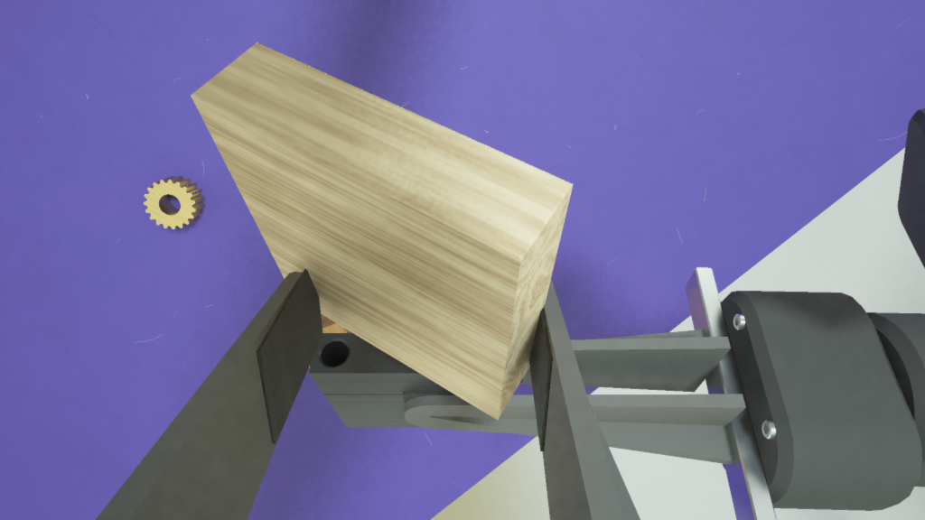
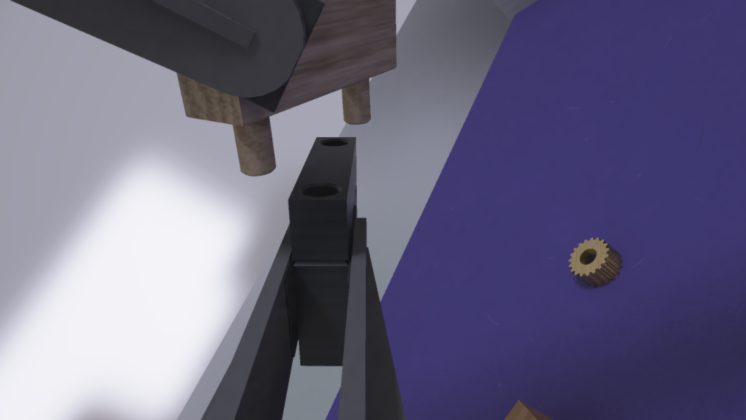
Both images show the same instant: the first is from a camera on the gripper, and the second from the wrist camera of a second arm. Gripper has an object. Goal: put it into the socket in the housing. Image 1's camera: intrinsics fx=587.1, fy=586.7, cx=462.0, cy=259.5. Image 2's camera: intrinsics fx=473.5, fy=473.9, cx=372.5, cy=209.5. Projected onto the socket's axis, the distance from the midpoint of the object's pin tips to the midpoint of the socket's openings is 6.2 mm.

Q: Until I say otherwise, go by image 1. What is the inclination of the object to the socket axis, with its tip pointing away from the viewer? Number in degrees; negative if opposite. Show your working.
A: Tip at (412, 353)
50 mm back along its center line: (393, 252)
If it were straight, that would be at (376, 245)
The difference has a component of 11.4 px toward the viewer
At about 3.9 px/mm, that's 11.4 / 3.9 = 2.9 mm
Its tail end leans asin(2.9 / 50) = 3° that way, so its tip points away from the viewer
=> 3

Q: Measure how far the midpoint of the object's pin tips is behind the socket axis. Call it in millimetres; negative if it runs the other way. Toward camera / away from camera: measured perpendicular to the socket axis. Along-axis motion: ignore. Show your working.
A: Image 1: tip at (412, 353), socket at (405, 352)
Image 2: tip at (314, 142), socket at (328, 162)
Let g be the gap along the axis, d the offset away from image 1's camera, and s the offset to the right in image 1
s ≈ 1.6 mm
In image 1 it looks -0.8 mm out along the axis: 0.46 g + 0.89 d - 0.01 s = -0.8
In image 2 it looks 5.1 mm out along the axis: 0.96 g + 0.08 d - 0.28 s = 5.1
Solving: g = 6.1 mm, d = -4.0 mm
=> -4.0

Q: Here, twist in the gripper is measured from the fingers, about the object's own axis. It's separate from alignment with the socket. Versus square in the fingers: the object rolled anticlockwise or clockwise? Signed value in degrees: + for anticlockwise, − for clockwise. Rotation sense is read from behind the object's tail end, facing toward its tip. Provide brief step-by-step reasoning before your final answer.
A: Across its tip, its midline runs from (341, 310) to (490, 399)
Square in the fingers, that would run from (322, 350) to (502, 355)
So it's rolled about 30° clockwise
=> -30

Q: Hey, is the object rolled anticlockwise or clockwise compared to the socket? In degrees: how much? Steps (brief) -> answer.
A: Across its tip, its midline runs from (341, 310) to (490, 399)
Matched to the socket, that would run from (322, 350) to (502, 355)
So it's rolled about 30° clockwise
=> 30 degrees clockwise
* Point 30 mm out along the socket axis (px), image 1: (387, 298)
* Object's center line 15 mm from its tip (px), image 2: (308, 84)
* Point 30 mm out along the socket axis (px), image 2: (324, 45)
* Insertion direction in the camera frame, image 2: [0.00, 0.92, 0.39]
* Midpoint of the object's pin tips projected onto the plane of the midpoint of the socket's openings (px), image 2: (315, 165)
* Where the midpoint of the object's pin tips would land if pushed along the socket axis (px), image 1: (415, 362)
